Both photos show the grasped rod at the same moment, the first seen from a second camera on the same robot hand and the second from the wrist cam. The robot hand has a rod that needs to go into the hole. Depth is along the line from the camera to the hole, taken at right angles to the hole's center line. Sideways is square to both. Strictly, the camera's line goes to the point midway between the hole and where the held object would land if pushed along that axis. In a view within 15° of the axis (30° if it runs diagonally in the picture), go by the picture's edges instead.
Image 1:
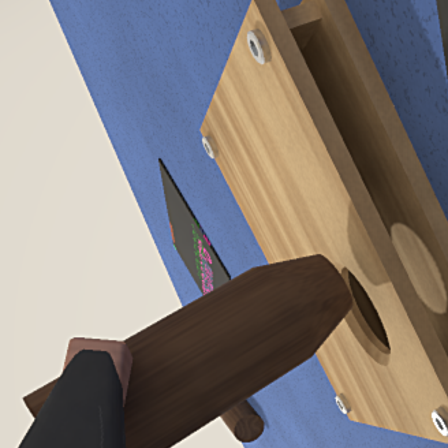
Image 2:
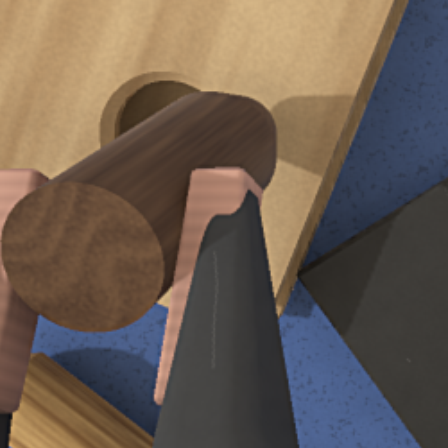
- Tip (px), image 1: (333, 282)
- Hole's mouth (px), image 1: (359, 314)
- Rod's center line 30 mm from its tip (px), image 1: (181, 373)
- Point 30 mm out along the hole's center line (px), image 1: (216, 388)
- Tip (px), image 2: (241, 129)
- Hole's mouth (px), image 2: (167, 140)
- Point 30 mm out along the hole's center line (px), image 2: (72, 185)
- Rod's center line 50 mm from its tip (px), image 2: (85, 256)
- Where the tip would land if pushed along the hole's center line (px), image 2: (251, 123)
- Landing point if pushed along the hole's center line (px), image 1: (357, 270)
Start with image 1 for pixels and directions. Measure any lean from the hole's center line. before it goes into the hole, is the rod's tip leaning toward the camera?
no
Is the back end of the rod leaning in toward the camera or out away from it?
toward
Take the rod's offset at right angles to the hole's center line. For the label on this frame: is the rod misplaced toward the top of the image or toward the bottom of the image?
Top
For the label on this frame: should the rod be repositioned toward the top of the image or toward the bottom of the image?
Bottom
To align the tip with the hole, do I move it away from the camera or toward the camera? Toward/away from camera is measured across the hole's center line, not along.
Away
